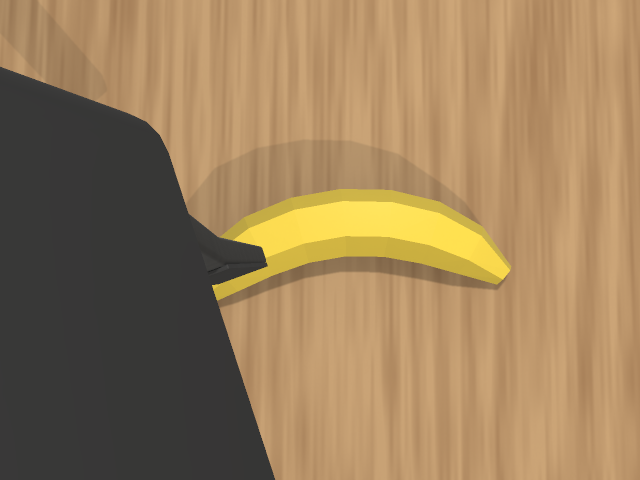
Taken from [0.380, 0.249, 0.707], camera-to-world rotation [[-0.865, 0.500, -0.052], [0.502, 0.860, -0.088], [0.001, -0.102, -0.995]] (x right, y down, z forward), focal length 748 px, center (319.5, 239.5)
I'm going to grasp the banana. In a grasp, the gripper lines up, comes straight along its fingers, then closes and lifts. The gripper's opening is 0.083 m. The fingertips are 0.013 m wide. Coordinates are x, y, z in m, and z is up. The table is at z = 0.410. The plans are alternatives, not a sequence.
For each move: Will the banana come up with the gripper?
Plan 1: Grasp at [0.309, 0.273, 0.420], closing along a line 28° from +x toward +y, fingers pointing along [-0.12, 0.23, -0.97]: No.
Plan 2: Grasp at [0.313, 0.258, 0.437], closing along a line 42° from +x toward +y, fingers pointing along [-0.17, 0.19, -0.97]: No.
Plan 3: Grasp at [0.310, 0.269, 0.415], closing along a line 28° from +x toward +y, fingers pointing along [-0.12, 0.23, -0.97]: Yes.
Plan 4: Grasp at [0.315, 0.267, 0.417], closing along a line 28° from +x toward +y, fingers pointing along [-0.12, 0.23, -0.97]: Yes.
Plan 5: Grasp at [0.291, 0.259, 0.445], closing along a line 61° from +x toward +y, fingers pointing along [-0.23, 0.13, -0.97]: No.
